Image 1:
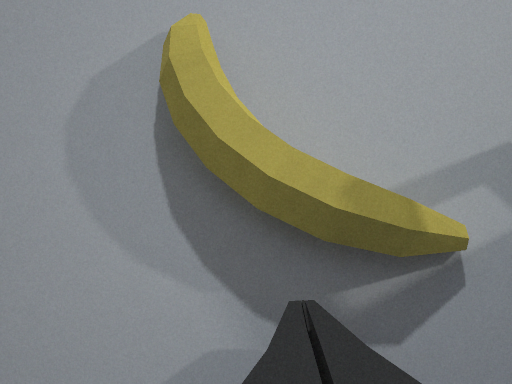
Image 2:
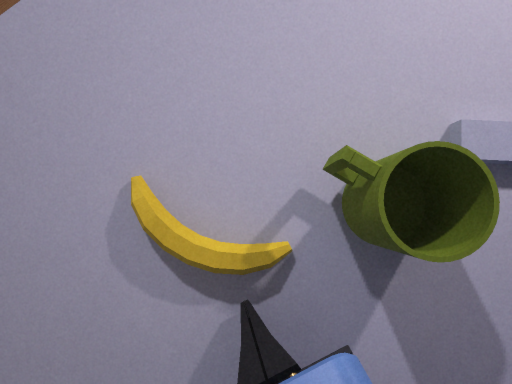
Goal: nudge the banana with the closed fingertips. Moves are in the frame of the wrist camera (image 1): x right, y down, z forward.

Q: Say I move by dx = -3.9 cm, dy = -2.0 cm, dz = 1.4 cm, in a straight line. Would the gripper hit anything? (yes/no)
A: no
